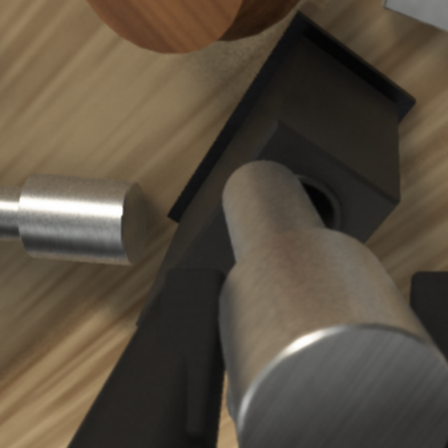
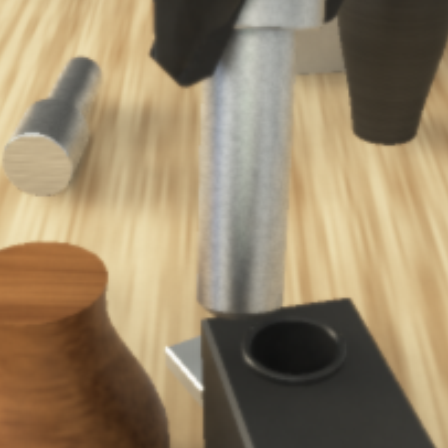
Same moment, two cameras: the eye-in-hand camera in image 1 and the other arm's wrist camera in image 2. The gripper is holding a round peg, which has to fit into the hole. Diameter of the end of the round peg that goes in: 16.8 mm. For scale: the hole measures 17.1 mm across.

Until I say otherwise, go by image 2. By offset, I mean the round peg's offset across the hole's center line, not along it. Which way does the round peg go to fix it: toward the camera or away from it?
Toward the camera, 1 mm.
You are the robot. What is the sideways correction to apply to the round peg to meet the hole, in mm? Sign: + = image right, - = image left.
+11 mm
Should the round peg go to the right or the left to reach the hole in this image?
The right
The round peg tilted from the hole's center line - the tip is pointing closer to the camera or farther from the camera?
Closer
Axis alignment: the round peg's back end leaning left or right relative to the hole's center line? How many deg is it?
1° right
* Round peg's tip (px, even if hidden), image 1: [262, 197]
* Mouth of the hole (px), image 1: [296, 217]
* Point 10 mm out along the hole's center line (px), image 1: [292, 241]
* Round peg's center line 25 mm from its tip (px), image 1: [279, 240]
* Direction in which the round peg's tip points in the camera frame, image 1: [-0.27, -0.47, 0.84]
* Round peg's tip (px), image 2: [239, 309]
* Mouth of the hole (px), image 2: [294, 344]
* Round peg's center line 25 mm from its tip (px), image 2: [244, 181]
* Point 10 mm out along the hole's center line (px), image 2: [296, 303]
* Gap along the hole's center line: 8 mm
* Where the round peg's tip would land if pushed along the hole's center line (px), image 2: [239, 340]
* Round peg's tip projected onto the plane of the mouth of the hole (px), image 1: [267, 180]
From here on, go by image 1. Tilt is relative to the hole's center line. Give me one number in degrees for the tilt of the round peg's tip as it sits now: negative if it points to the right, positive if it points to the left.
+12°
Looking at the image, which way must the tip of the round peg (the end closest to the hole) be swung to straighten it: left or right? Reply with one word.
right
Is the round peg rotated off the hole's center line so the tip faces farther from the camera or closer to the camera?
Farther
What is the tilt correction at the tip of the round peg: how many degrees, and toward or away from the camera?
14° toward the camera
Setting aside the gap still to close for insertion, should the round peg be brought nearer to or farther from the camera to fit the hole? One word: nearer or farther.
farther
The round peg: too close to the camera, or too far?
Too close
